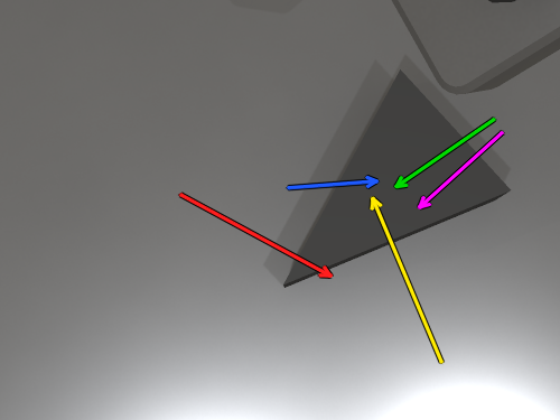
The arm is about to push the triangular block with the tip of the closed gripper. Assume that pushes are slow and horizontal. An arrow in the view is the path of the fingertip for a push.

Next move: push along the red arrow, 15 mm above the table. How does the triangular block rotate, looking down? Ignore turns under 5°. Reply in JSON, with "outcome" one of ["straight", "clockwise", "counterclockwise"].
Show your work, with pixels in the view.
The push goes from (181, 194) to (330, 275).
In the view, it goes mostly right.
The center of mass is at (394, 186).
The push's line passes below the center of mass.
Pushing right, below the center of mass, turns it counterclockwise.
Answer: {"outcome": "counterclockwise"}
